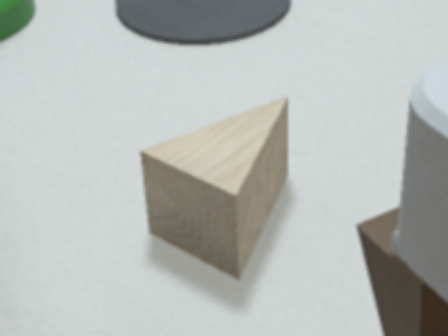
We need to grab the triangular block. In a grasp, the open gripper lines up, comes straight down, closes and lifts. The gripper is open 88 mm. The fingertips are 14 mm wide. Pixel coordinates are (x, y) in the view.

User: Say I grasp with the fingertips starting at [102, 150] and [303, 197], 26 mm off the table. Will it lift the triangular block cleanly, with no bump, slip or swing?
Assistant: Yes
